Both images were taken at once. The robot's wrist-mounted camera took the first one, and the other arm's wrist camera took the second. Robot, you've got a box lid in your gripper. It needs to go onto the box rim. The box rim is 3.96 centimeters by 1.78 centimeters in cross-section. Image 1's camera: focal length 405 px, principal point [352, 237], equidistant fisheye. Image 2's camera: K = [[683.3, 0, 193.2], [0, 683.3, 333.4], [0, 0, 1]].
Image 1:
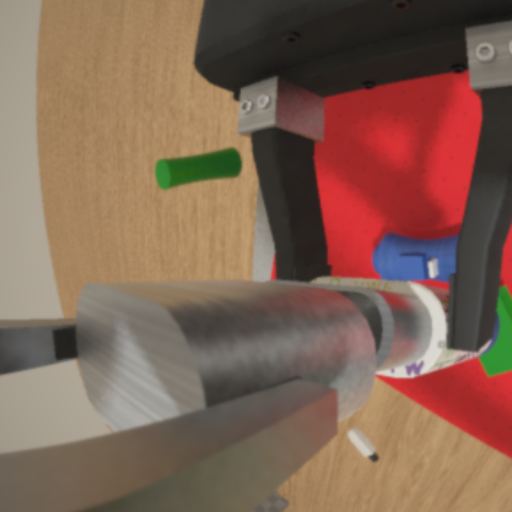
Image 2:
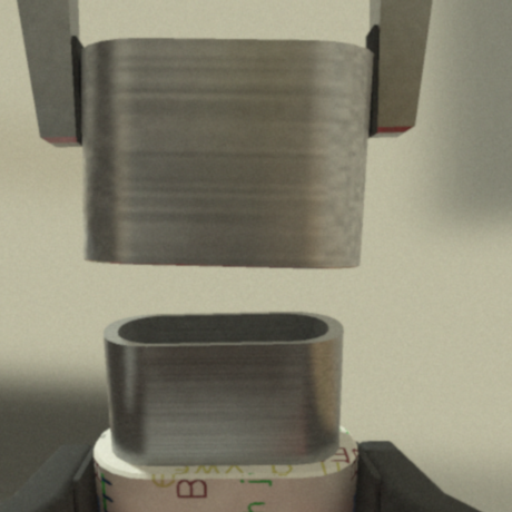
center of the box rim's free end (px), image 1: [310, 324]
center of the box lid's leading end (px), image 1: [276, 343]
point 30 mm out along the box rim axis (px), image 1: [195, 319]
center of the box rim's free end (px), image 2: [222, 327]
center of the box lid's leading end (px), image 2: [220, 261]
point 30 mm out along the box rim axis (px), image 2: [219, 140]
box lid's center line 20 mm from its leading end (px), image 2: [223, 138]
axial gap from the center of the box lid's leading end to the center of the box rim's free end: 10.3 mm
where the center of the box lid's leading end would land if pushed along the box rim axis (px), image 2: [221, 320]
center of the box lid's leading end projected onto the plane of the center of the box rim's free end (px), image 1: [308, 342]
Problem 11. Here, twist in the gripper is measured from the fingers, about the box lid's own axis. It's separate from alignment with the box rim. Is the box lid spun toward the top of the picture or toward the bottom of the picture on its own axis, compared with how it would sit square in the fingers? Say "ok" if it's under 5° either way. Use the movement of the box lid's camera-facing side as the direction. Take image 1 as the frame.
ok
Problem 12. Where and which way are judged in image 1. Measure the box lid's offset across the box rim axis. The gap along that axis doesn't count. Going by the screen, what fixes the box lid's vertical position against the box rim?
Bring it higher
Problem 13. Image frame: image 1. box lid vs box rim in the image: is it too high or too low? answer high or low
low
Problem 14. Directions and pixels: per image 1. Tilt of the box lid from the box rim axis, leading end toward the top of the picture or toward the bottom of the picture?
up
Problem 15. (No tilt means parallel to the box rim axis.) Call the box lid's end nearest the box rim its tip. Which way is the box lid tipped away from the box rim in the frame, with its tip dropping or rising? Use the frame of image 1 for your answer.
rising
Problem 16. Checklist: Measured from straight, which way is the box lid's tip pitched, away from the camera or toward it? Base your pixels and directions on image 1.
The tip is pitched 4° toward the camera.
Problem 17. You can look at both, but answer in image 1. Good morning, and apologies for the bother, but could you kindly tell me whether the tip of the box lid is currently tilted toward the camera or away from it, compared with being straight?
Toward
